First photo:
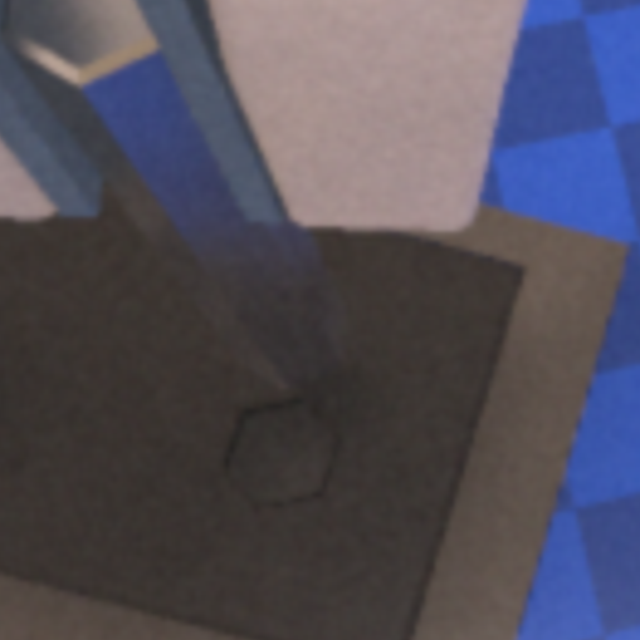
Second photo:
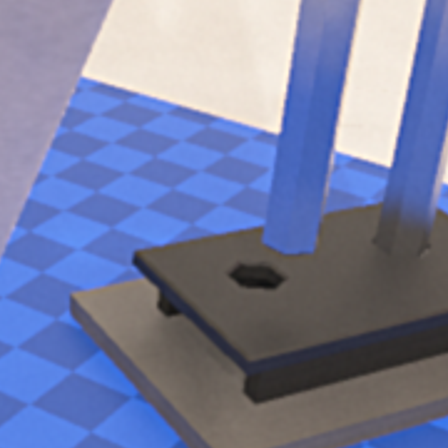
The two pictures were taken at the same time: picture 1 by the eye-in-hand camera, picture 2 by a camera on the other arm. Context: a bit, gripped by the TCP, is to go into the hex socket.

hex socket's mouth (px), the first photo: (279, 449)
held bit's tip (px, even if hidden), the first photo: (294, 337)
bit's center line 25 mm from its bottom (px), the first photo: (223, 218)
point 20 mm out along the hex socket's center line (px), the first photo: (228, 383)
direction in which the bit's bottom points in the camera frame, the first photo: [-0.10, 0.28, 0.95]
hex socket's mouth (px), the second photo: (256, 274)
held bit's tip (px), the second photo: (289, 244)
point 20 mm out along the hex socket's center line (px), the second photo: (277, 135)
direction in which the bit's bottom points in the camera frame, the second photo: [-0.06, 0.82, 0.57]
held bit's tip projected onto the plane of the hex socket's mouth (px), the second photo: (281, 296)
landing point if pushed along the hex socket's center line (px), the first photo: (310, 365)
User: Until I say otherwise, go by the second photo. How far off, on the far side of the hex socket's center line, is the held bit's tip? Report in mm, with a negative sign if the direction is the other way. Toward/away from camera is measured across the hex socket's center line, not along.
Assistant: -5.1
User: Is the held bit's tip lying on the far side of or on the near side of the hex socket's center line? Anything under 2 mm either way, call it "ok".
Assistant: near side
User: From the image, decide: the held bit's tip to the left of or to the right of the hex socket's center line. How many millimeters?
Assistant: 3.7 mm right
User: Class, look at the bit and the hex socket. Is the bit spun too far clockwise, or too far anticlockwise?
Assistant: anticlockwise
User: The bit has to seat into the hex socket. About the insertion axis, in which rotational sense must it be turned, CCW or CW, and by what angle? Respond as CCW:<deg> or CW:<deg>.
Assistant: CW:14.5
